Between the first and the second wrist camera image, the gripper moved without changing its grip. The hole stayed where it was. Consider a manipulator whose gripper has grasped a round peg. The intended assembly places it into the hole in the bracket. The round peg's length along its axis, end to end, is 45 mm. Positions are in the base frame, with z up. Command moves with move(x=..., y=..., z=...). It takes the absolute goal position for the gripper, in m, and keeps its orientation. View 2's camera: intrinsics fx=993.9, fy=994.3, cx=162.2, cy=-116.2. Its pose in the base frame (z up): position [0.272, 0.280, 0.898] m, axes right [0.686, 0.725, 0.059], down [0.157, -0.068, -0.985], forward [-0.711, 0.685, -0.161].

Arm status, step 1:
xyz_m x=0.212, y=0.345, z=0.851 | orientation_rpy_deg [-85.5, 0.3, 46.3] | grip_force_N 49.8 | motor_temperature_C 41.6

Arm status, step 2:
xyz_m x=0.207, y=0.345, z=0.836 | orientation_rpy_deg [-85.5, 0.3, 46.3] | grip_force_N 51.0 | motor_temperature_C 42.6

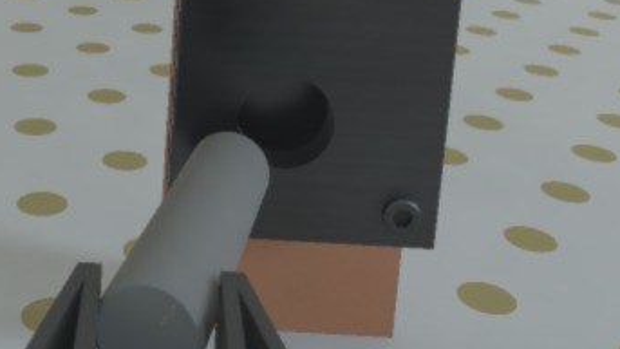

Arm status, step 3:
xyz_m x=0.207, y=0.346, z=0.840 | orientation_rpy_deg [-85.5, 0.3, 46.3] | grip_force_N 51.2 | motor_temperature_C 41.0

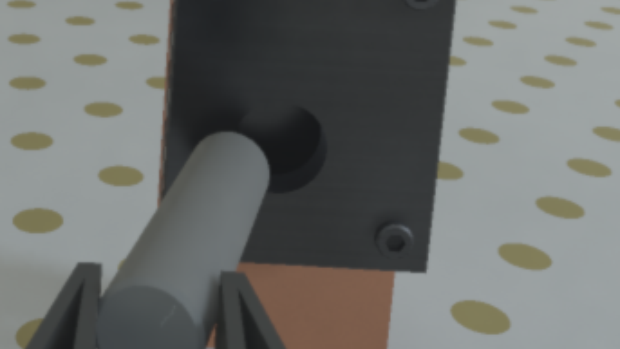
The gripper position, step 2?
x=0.207, y=0.345, z=0.836
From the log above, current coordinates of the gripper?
x=0.207, y=0.346, z=0.840
